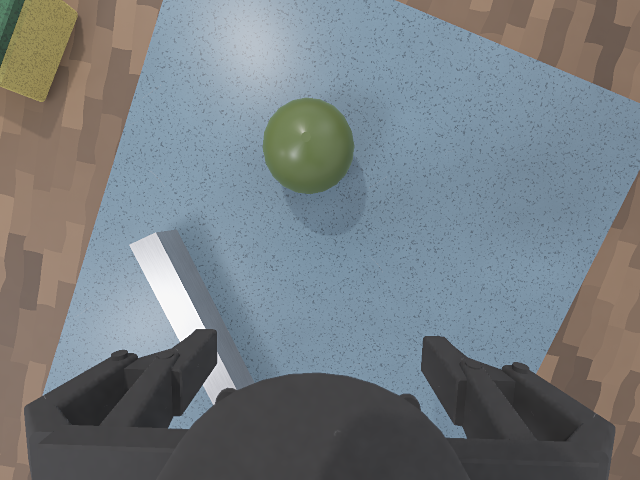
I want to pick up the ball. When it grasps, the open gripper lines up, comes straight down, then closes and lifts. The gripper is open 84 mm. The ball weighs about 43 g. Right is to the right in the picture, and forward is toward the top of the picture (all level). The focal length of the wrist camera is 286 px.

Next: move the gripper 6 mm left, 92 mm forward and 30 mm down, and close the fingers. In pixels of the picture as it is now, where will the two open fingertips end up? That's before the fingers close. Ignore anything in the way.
[221, 135] and [394, 139]

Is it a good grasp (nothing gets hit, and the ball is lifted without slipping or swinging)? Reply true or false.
false

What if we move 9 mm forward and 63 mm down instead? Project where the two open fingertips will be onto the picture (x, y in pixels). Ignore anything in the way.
[253, 285] and [387, 289]

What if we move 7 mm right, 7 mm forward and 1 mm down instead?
[233, 330] and [438, 336]

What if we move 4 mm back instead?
[218, 357] and [421, 363]

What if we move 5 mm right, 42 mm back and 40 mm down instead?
[254, 383] and [402, 388]
